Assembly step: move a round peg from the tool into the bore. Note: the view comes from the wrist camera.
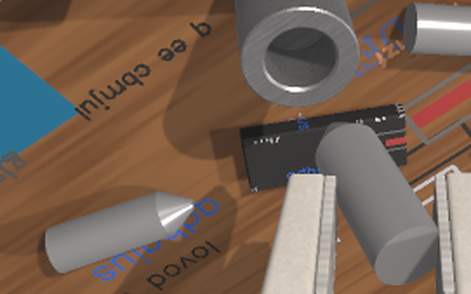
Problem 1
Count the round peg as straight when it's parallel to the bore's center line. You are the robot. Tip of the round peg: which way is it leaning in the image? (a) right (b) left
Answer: b
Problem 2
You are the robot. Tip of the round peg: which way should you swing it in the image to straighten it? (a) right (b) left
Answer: a
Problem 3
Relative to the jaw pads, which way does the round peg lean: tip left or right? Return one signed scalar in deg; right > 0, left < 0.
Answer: -23
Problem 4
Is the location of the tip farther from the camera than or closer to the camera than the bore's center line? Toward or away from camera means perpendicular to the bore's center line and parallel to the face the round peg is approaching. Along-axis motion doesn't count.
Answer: farther
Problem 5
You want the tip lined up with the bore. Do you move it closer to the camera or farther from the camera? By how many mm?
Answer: closer, 10.3 mm
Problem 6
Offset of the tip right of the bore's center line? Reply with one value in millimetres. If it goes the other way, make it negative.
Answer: 3.3
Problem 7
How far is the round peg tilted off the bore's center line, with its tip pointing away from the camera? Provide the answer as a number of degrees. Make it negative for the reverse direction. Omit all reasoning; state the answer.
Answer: -1
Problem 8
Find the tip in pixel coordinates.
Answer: (333, 128)
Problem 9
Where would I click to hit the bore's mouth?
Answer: (301, 60)
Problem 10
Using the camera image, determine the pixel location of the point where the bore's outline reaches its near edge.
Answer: (294, 30)
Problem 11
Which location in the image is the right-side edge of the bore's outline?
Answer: (336, 52)
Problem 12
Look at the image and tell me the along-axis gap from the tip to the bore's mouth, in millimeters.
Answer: 10.1 mm
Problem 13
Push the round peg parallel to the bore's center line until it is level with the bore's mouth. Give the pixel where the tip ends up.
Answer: (326, 98)
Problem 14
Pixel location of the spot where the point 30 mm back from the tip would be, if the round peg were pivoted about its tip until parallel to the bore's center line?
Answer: (358, 238)
